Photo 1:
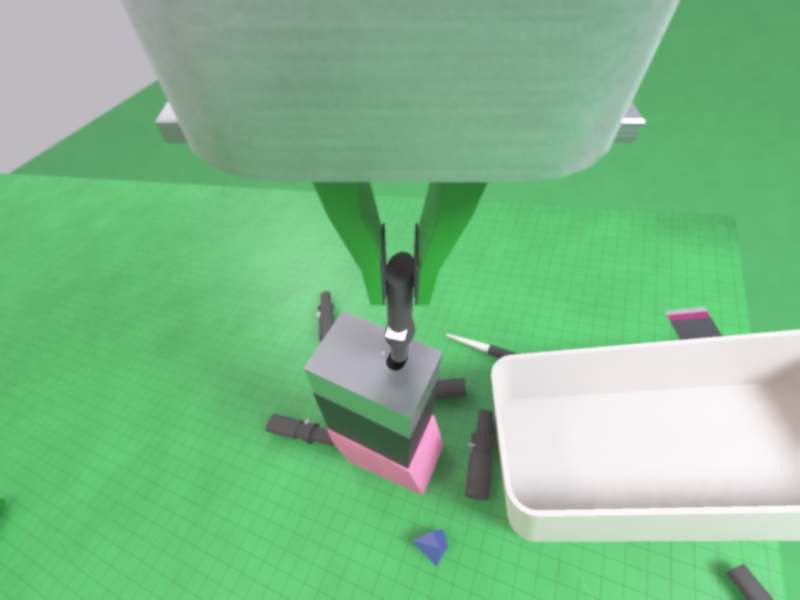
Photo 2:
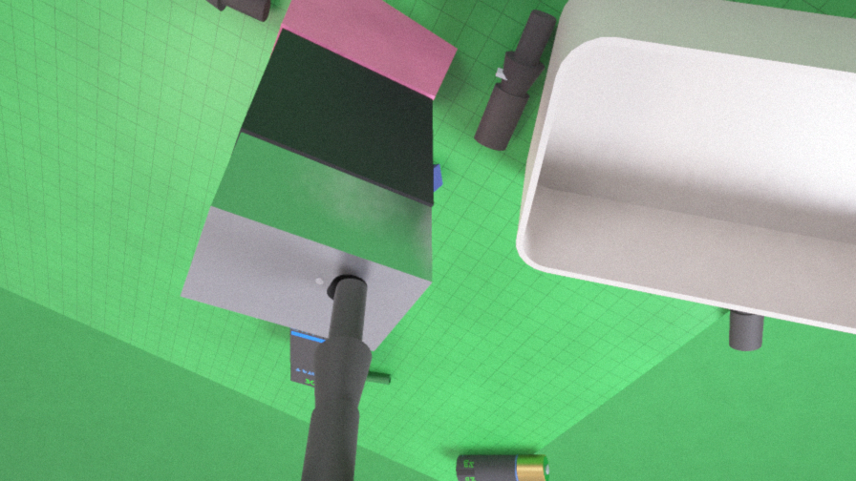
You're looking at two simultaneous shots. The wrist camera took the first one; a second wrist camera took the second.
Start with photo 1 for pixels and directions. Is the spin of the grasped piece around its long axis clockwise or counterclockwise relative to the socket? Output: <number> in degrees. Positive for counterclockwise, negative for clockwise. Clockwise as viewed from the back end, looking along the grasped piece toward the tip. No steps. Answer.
12
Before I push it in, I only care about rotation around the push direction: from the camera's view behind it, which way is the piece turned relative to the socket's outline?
Counterclockwise
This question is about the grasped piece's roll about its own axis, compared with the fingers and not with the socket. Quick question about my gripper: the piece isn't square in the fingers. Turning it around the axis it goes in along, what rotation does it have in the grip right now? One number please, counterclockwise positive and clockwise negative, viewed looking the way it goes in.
-13°
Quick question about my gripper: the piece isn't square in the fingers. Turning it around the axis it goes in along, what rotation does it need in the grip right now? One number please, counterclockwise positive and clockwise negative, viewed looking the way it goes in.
13°
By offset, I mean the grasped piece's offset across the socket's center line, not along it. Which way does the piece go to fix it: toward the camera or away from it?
Toward the camera, 2 mm.
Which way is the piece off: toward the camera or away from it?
Away from the camera, 2 mm.
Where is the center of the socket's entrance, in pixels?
(397, 359)
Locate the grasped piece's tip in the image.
(400, 352)
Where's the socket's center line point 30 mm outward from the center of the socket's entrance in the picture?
(396, 325)
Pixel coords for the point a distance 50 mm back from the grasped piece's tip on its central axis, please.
(400, 288)
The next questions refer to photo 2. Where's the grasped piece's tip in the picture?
(350, 291)
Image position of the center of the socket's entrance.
(346, 289)
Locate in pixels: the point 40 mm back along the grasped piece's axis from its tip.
(331, 447)
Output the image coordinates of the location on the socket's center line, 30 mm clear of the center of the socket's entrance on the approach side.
(332, 395)
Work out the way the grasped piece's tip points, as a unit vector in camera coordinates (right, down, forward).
[0.00, -0.72, 0.70]
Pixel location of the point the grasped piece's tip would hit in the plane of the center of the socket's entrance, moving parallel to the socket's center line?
(351, 283)
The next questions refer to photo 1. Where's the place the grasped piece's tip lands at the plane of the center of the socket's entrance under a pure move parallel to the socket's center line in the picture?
(400, 354)
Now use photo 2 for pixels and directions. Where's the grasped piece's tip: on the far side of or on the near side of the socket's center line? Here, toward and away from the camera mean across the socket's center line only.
Near side
